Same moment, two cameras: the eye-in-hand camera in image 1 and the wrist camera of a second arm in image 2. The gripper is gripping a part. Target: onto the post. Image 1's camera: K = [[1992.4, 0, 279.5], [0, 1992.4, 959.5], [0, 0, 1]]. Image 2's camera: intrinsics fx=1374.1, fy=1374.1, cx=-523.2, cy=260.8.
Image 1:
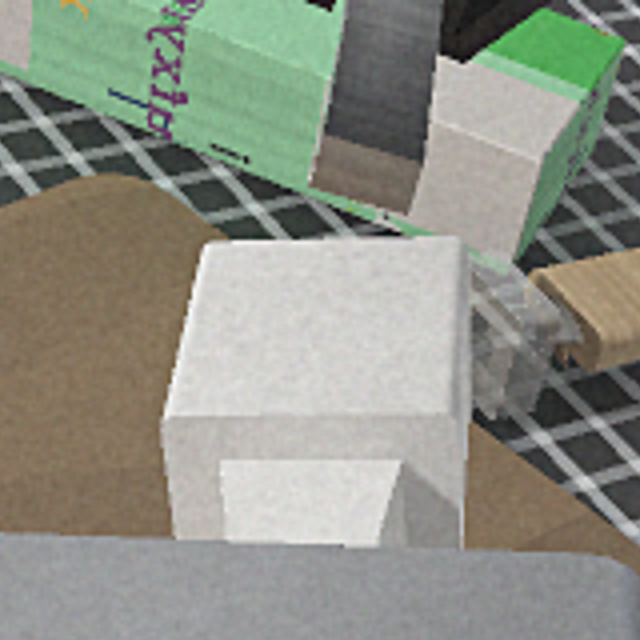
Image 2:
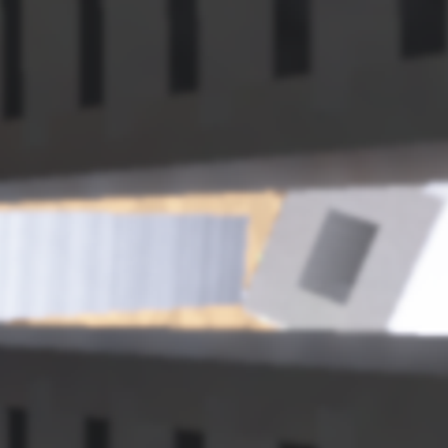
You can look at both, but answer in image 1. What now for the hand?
Turn the part 18 degrees clockwise, as seen from its back end. Then slide it straight on.
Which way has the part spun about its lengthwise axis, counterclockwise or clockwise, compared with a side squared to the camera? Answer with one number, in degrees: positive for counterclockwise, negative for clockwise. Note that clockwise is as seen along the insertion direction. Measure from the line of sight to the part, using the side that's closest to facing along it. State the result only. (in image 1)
10
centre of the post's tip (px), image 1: [366, 175]
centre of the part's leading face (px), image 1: [339, 332]
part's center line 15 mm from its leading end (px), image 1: [316, 503]
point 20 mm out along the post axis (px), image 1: [336, 363]
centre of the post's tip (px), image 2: [221, 258]
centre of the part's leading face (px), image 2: [337, 256]
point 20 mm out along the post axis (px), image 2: [360, 255]
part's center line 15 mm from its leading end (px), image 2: [426, 252]
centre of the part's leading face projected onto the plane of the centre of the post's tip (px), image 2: [219, 259]
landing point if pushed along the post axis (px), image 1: [364, 178]
